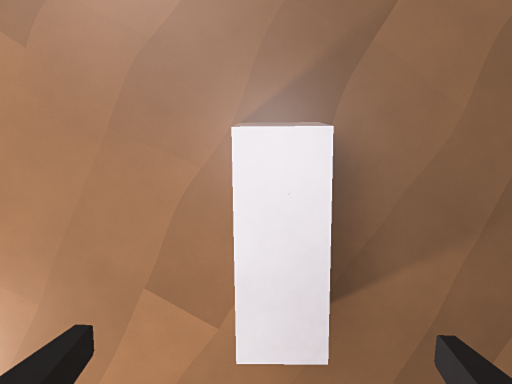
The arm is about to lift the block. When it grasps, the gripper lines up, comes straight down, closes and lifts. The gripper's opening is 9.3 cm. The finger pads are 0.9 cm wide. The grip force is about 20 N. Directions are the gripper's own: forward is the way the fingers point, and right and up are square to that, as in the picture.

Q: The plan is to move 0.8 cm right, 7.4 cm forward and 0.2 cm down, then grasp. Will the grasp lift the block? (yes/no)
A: no
